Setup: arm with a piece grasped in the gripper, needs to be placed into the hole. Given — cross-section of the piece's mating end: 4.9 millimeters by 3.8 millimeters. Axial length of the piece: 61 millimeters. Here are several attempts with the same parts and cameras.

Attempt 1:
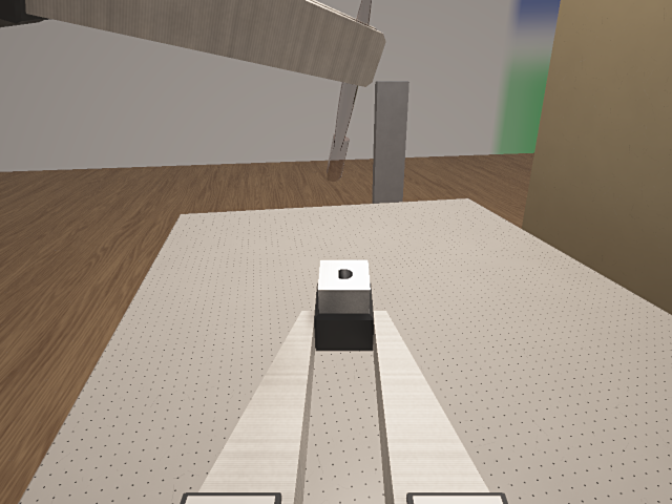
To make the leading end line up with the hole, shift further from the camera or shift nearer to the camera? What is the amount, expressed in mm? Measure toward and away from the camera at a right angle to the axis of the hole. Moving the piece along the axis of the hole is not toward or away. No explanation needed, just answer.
0.1 mm nearer

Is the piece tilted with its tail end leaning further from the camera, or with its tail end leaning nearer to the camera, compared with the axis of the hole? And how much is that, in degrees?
1° further

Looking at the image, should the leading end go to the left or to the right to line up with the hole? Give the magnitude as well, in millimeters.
3.2 mm right
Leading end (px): (331, 178)
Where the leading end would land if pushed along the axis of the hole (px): (333, 274)

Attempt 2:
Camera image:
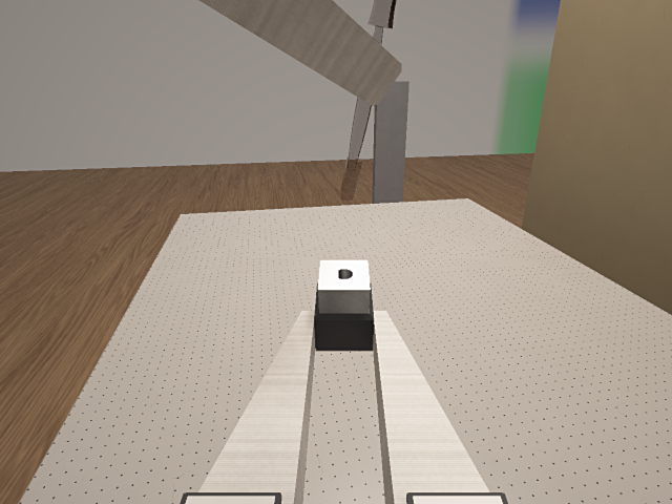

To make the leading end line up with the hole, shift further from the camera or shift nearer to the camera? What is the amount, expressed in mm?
1.5 mm nearer

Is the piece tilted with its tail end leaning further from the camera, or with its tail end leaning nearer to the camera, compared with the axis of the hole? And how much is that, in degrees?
5° further

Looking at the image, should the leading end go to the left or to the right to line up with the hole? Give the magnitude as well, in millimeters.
0.3 mm left
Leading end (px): (345, 198)
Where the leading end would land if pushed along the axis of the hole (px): (345, 271)

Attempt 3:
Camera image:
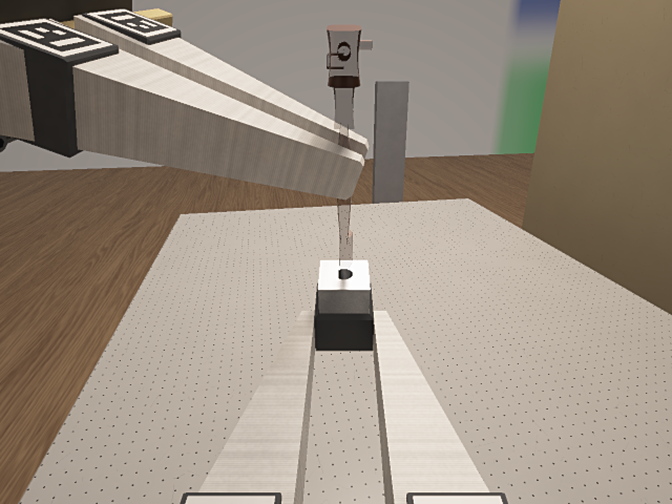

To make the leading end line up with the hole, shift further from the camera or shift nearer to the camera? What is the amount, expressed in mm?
0.0 mm

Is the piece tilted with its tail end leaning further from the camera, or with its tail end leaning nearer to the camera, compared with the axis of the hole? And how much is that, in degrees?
0°

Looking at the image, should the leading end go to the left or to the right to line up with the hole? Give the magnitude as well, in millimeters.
0.0 mm
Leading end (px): (344, 265)
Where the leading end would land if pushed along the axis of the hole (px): (344, 274)

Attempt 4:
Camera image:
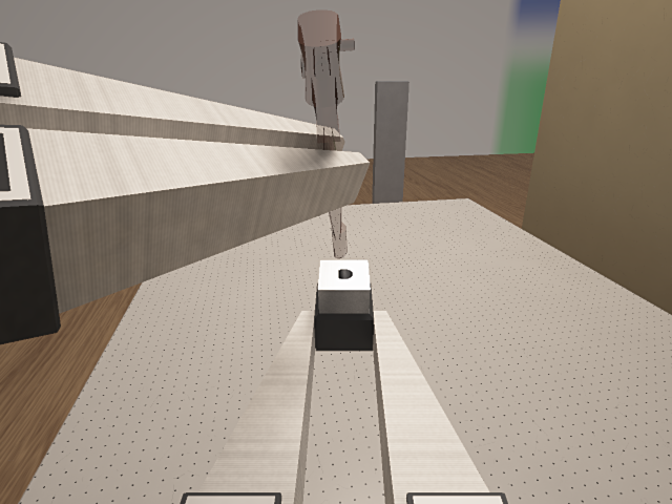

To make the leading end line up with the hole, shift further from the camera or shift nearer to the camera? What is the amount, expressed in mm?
0.8 mm further

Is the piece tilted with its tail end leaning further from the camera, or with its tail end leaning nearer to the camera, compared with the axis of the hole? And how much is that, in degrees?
18° nearer

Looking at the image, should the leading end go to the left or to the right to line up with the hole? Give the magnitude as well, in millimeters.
1.4 mm right
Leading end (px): (338, 253)
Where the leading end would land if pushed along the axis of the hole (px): (339, 275)

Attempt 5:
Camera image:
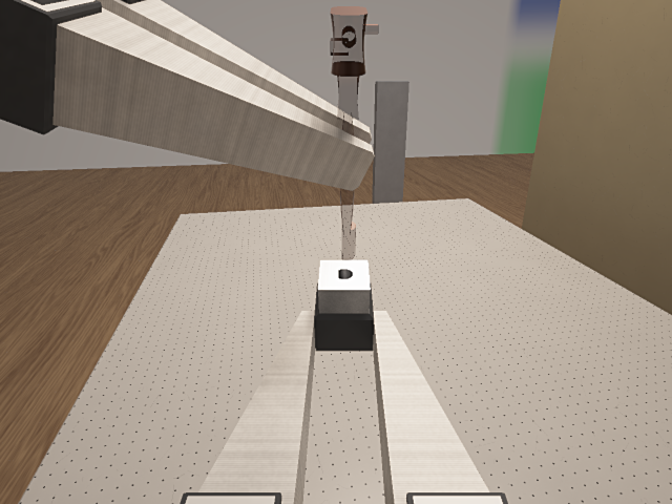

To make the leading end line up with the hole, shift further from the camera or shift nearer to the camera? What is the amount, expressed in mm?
1.0 mm further

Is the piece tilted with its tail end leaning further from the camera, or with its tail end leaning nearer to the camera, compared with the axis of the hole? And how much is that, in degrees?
3° nearer

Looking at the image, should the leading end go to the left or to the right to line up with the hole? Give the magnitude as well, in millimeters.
0.7 mm left
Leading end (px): (346, 257)
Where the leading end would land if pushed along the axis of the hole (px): (346, 276)

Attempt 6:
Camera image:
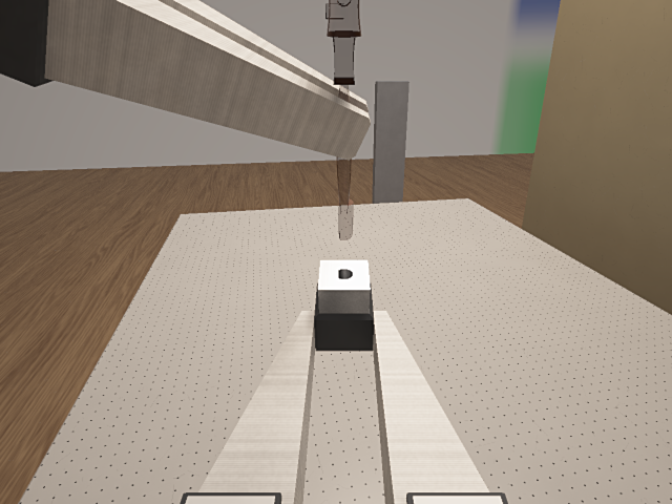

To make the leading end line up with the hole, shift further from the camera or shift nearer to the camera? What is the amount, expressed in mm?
0.0 mm

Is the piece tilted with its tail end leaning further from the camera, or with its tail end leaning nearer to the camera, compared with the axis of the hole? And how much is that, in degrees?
0°

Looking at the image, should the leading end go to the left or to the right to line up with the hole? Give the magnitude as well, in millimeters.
0.0 mm
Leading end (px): (344, 237)
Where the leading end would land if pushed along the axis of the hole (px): (344, 274)

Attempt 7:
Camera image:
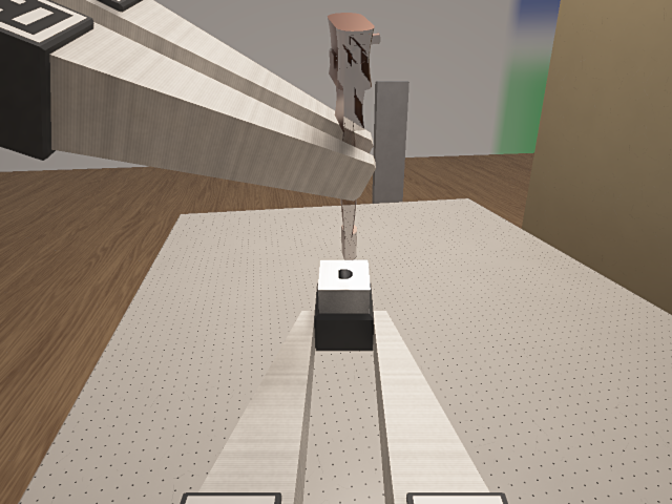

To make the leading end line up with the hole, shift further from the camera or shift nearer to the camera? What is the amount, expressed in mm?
0.1 mm further

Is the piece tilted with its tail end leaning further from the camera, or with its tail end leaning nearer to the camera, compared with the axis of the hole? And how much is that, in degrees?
9° nearer

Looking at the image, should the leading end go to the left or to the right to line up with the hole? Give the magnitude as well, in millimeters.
1.1 mm left
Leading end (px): (347, 258)
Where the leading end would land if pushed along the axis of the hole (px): (347, 274)

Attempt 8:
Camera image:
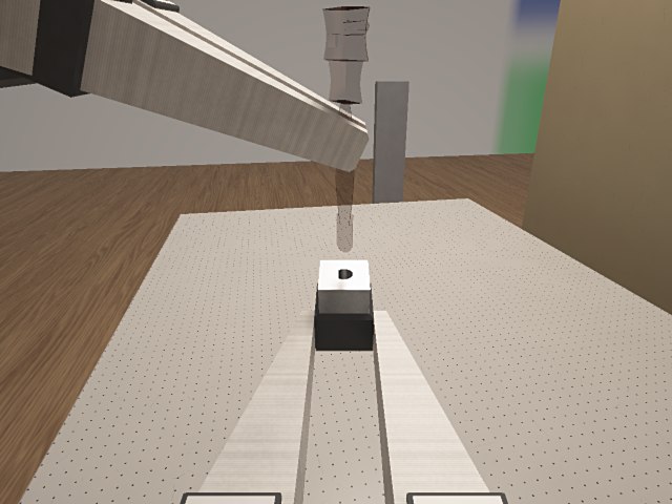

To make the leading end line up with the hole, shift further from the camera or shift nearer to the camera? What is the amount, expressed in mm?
3.0 mm nearer

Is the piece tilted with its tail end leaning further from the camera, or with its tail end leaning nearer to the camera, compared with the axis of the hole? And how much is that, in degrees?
6° further

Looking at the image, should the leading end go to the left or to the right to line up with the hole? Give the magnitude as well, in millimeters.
0.0 mm
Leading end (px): (344, 249)
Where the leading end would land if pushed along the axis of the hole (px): (344, 268)
